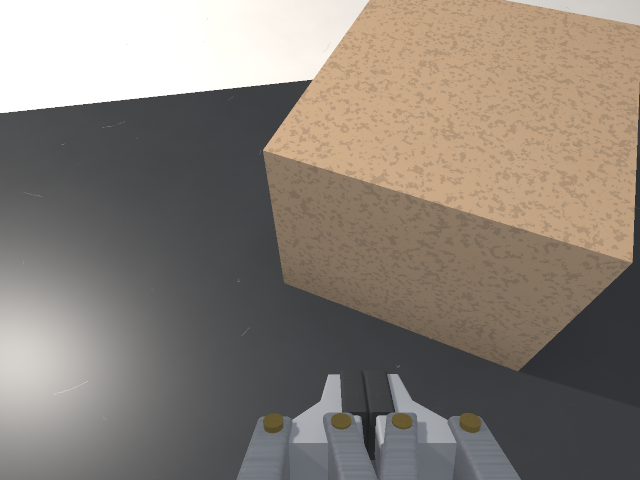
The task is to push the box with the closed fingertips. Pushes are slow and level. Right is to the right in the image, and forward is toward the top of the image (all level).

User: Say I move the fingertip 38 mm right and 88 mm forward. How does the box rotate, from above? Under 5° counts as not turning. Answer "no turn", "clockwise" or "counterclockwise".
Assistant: no turn

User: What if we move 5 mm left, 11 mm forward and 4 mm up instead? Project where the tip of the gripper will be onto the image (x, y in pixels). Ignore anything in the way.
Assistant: [341, 350]

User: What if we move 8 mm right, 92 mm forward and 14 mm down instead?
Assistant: [368, 178]

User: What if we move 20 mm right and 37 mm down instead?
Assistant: [415, 424]

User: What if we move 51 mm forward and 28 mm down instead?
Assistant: [350, 281]
